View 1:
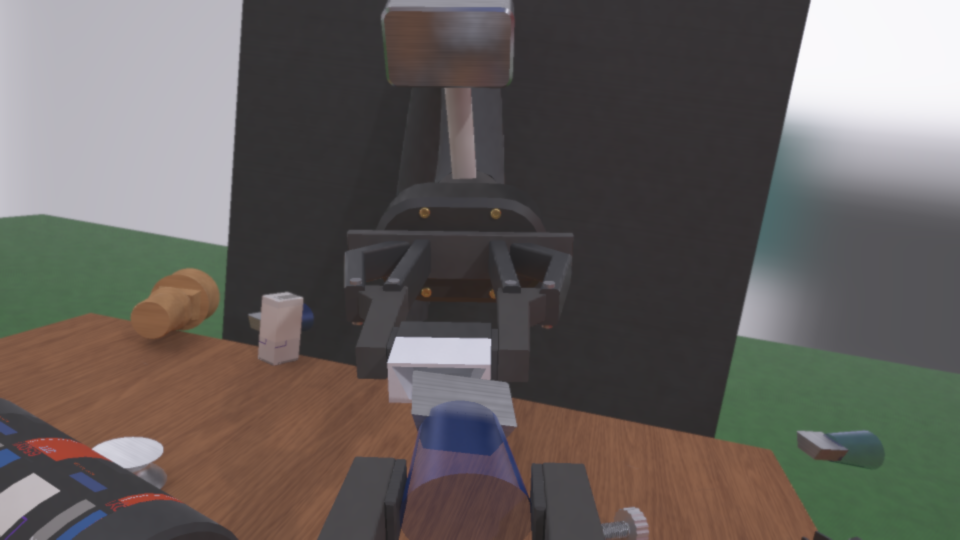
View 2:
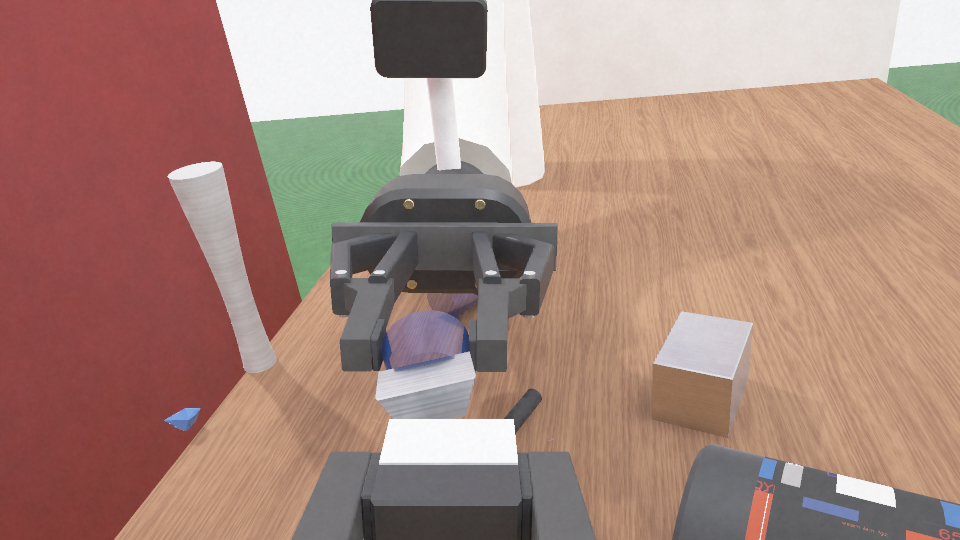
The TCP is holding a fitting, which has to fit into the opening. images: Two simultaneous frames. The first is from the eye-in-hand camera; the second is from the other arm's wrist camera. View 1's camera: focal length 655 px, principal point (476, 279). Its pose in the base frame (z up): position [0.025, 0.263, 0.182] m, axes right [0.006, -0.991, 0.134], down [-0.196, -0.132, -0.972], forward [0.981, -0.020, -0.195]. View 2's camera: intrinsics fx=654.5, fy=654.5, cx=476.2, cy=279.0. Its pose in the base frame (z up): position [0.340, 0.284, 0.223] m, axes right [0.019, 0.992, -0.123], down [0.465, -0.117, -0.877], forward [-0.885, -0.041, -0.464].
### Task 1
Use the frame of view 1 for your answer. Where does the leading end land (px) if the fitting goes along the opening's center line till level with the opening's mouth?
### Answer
(459, 372)

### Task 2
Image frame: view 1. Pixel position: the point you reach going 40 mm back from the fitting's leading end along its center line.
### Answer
(465, 492)

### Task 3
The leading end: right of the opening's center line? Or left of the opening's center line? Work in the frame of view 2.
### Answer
left

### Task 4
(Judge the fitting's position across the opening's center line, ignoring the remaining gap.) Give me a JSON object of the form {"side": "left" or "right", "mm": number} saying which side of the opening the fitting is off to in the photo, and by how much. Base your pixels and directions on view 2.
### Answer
{"side": "left", "mm": 6.5}

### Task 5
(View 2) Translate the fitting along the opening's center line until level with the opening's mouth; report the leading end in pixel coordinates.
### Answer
(427, 428)

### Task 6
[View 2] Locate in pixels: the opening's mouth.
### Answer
(451, 442)

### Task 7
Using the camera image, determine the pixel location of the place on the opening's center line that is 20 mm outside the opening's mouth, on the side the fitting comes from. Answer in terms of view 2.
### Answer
(454, 402)

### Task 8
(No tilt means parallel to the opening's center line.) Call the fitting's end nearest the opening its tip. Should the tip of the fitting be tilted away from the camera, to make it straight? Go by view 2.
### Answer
Yes

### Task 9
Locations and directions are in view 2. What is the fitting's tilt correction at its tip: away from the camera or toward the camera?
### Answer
The tip needs 6° away from the camera.

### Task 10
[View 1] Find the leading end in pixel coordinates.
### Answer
(457, 390)

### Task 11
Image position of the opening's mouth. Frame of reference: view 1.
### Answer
(439, 383)

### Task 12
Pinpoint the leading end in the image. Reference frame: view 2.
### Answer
(430, 406)

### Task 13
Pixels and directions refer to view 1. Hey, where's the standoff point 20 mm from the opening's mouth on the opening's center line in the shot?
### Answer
(433, 419)

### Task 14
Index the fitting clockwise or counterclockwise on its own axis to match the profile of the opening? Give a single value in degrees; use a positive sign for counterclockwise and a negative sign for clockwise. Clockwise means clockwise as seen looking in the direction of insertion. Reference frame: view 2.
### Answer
11

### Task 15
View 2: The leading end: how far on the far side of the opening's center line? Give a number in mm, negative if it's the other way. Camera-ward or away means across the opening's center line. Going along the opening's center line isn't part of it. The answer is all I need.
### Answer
-3.4

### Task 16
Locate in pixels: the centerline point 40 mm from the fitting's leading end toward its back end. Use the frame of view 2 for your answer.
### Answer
(426, 354)

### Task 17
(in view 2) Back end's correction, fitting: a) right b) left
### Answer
a

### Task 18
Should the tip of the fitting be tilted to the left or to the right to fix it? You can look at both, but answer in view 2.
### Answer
The tip should be tilted to the left.

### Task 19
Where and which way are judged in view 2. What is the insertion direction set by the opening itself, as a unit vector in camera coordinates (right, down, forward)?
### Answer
[0.00, 0.33, -0.94]

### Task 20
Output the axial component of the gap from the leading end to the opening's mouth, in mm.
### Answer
11.0 mm

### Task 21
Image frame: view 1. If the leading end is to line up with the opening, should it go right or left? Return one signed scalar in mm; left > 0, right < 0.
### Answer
5.6

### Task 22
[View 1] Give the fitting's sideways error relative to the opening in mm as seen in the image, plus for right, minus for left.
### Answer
+5.6 mm
